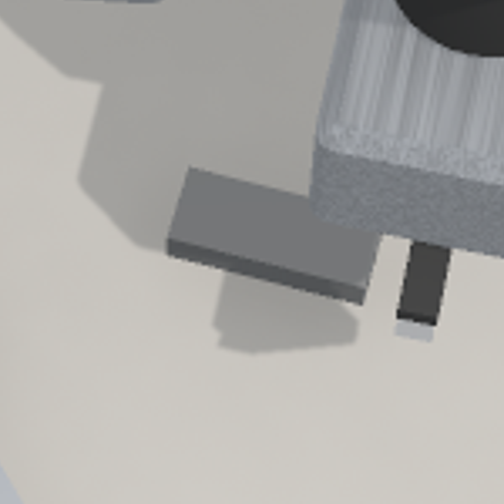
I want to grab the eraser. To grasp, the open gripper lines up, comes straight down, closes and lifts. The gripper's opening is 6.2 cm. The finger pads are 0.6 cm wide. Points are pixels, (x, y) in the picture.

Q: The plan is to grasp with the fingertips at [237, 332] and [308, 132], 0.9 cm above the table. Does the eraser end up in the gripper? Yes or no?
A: Yes
